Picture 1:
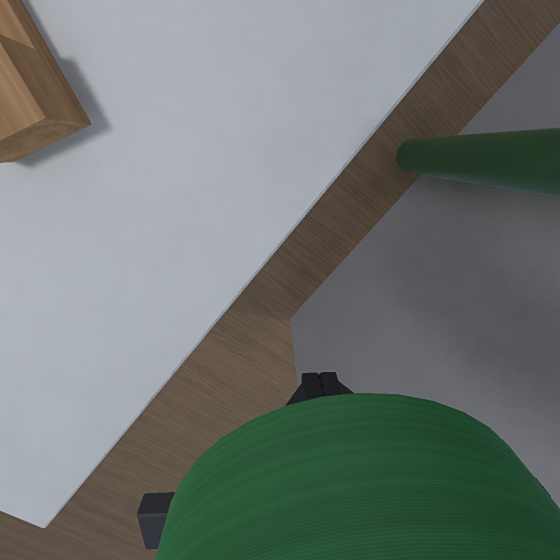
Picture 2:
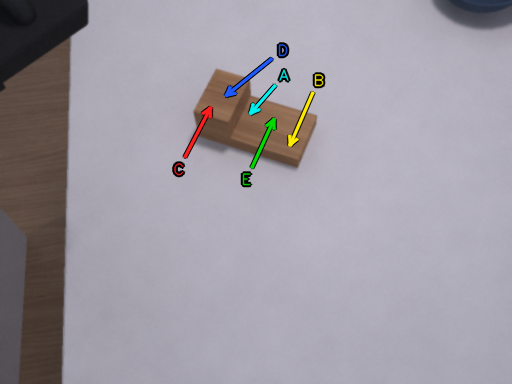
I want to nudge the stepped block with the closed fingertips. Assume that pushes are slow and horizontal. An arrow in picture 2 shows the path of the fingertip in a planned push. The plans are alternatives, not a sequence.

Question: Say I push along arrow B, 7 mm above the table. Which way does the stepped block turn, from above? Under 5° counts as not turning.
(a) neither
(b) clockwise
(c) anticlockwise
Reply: b

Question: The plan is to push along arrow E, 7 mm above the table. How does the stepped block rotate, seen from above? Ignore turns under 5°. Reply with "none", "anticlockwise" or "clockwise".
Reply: anticlockwise

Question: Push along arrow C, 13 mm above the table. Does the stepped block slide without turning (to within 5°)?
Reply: No
